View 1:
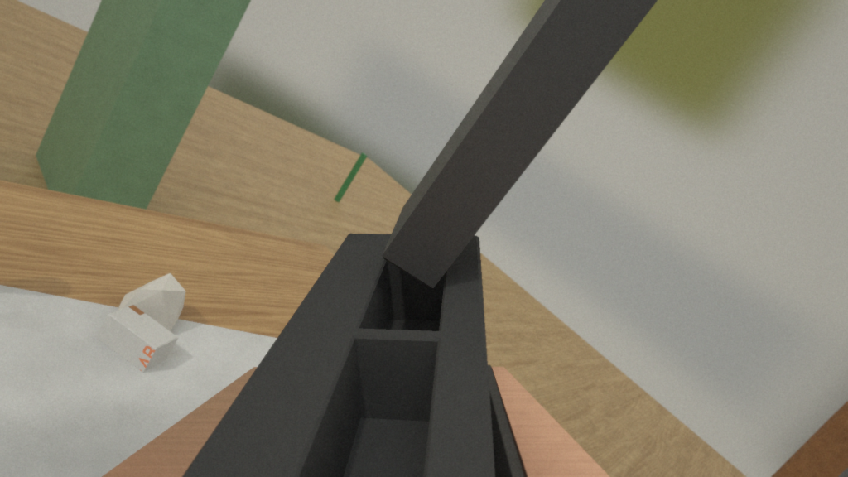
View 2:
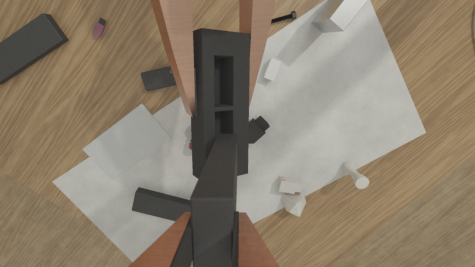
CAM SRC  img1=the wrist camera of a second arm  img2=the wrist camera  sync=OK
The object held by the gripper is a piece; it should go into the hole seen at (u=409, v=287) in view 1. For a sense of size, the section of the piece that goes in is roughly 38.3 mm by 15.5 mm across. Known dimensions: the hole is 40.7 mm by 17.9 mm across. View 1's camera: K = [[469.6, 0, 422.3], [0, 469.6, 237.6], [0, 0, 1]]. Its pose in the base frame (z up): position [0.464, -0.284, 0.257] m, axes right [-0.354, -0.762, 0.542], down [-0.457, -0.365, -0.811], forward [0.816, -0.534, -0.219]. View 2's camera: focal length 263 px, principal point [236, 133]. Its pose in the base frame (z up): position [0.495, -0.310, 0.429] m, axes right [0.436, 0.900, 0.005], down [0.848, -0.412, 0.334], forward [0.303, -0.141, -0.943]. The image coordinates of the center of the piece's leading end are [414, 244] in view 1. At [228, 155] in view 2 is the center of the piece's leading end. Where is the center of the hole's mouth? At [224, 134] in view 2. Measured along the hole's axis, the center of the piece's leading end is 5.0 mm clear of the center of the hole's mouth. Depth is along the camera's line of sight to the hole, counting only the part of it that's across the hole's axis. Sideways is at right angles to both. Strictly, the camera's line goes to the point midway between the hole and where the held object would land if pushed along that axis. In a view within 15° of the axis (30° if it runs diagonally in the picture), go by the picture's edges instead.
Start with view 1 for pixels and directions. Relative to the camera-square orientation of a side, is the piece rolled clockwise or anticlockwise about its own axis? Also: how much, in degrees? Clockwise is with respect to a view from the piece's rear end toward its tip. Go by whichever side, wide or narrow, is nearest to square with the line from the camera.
Anticlockwise, 8°
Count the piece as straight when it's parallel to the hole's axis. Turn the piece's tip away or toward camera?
toward
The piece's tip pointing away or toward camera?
away
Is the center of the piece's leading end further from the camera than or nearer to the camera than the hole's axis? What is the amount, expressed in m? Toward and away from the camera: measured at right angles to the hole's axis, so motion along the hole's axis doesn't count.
Further, 0.0172 m
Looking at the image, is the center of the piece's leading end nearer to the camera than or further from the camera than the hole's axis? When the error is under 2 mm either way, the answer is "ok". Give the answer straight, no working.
Further
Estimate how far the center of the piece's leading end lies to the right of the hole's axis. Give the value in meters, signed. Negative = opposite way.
0.0018
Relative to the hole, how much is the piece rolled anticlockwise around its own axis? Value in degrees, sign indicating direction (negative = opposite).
0
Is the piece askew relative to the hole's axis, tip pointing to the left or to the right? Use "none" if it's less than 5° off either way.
Left
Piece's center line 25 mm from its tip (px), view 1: [464, 176]
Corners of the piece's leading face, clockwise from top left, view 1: [403, 211], [438, 234], [429, 287], [383, 258]
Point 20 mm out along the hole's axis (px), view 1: [407, 214]
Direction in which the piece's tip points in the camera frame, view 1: [-0.55, 0.75, 0.37]
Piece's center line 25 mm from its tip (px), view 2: [226, 164]
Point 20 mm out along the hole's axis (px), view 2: [237, 139]
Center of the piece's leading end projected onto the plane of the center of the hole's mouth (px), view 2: [225, 154]
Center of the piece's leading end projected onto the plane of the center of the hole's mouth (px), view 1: [414, 260]
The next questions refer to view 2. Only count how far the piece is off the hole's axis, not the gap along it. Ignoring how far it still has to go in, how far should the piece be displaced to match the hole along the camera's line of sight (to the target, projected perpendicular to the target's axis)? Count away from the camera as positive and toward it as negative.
-8.0 mm
